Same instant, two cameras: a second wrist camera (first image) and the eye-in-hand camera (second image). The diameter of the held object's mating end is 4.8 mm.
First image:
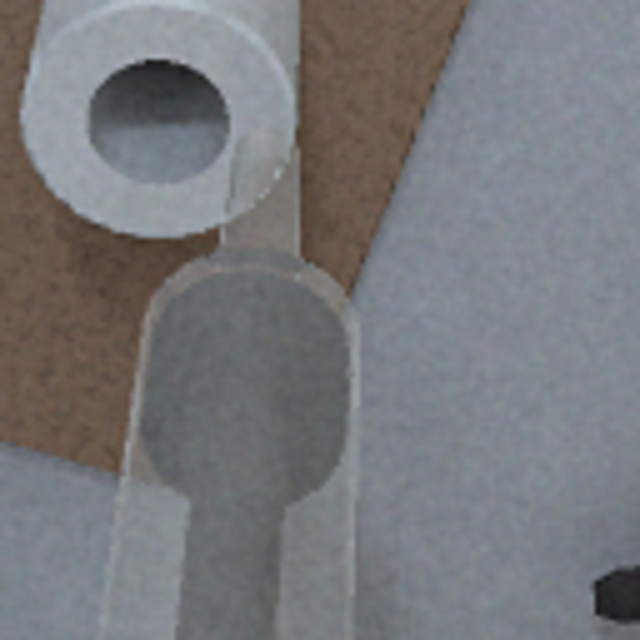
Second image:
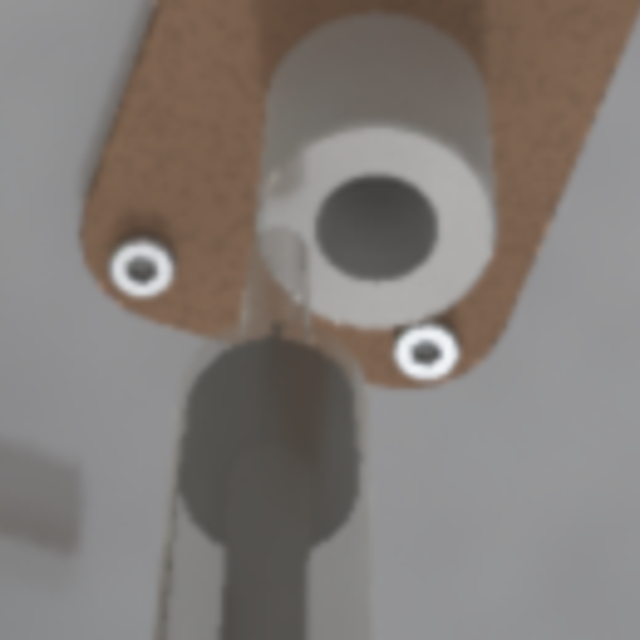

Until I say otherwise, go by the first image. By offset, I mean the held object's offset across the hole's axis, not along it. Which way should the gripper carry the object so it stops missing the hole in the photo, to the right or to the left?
It should carry it to the left.
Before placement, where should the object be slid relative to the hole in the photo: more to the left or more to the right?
It should be slid more to the left.
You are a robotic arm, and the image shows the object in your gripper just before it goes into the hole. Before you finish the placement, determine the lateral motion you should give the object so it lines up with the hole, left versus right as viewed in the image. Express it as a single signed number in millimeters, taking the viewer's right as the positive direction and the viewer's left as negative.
-6.5 mm
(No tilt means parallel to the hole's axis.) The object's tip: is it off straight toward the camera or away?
Toward, by 4°.
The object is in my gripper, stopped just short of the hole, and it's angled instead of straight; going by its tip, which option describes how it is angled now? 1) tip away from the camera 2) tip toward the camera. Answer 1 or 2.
2
